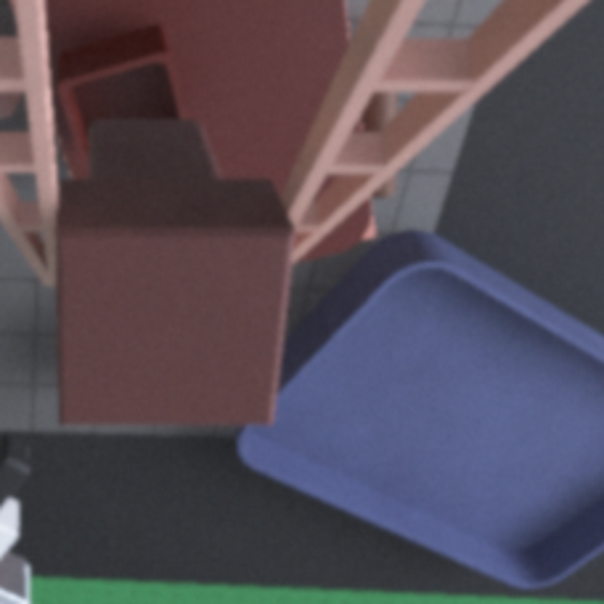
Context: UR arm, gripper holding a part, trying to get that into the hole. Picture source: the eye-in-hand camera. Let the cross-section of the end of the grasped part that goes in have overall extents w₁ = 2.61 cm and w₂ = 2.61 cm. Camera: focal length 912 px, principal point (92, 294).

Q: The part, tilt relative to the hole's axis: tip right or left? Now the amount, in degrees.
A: 0 deg
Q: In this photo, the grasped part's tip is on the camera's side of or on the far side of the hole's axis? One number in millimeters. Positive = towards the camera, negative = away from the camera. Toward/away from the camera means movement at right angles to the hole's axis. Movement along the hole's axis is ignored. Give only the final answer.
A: 0.9
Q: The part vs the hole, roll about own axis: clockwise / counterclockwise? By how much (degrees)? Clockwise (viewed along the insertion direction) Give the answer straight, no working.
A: clockwise, 17 deg
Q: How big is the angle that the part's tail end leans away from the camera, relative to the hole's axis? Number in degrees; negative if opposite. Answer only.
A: -8
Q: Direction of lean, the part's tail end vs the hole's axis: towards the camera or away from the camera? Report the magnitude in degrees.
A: towards, 8 deg
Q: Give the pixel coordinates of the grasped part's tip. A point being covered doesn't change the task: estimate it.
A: (144, 172)
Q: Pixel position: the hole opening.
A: (127, 120)
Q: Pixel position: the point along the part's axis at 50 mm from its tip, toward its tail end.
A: (159, 267)
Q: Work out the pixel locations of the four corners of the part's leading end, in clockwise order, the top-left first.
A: (92, 122), (199, 122), (193, 221), (92, 221)
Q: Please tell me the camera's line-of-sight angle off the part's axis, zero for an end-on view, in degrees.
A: 20 deg
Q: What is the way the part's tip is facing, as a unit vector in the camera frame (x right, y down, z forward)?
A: [-0.01, -0.46, 0.89]
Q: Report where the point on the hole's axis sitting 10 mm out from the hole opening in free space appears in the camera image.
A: (130, 136)
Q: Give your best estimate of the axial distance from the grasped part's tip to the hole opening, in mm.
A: 32.1 mm
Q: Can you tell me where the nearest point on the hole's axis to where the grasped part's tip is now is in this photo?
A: (136, 177)
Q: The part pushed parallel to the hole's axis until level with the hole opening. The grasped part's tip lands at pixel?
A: (135, 115)
